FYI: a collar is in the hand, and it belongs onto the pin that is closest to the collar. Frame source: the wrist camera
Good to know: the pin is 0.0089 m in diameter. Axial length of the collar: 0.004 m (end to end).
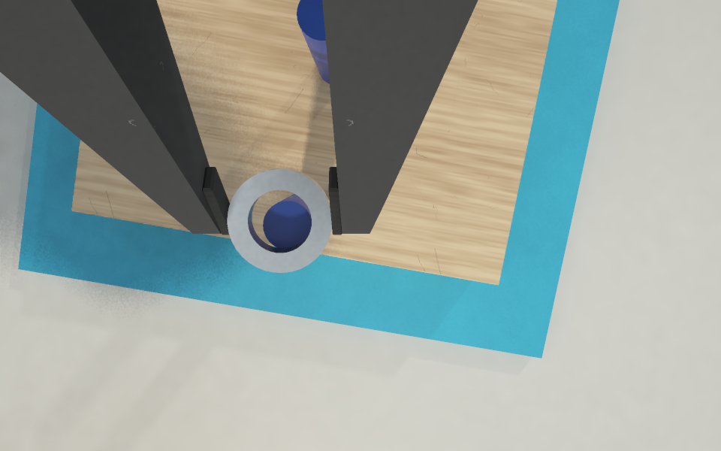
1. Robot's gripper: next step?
Move the collar 0.9 mm right and 1.4 mm down in the image. Then slide it straight on.
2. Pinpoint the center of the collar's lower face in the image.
(282, 218)
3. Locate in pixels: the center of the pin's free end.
(287, 225)
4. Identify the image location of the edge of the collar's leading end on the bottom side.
(283, 267)
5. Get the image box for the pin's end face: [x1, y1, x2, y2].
[263, 200, 312, 250]
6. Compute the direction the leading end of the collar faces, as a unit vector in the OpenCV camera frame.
[-0.03, -0.14, 0.99]
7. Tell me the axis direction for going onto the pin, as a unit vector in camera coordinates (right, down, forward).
[-0.01, -0.11, 0.99]
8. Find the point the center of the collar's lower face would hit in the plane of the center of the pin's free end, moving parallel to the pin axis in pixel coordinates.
(282, 217)
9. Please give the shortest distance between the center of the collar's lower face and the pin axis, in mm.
1.6 mm
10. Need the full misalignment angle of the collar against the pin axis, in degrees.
2 degrees
